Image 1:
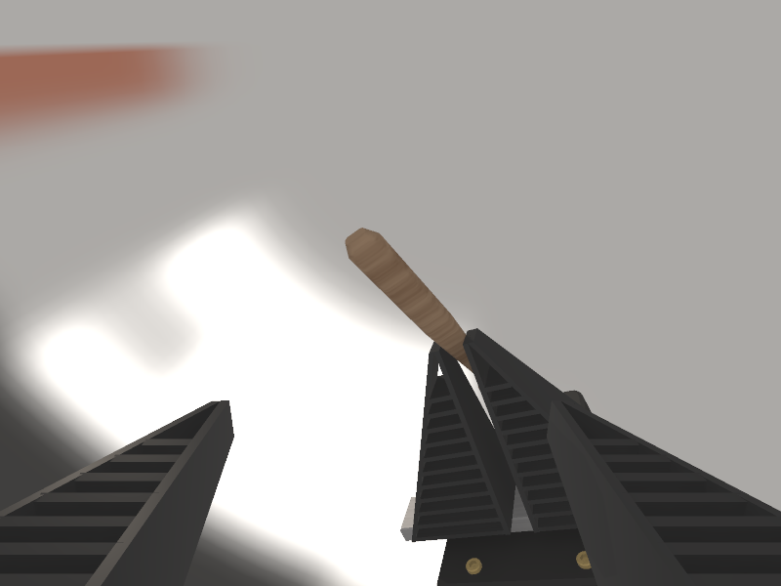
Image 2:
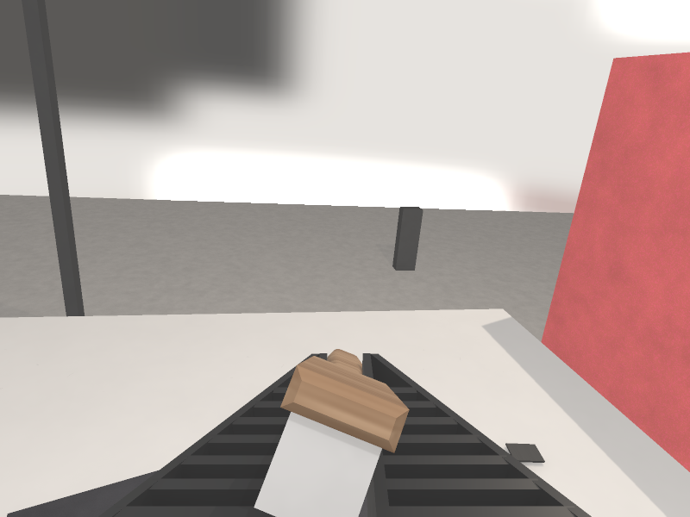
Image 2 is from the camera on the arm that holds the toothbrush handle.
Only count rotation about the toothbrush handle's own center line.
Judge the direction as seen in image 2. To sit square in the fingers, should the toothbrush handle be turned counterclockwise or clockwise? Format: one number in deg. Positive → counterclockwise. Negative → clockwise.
21

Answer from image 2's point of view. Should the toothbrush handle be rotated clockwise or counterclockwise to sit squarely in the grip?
Counterclockwise

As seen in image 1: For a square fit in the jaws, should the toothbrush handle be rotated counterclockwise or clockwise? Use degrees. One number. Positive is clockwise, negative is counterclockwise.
21
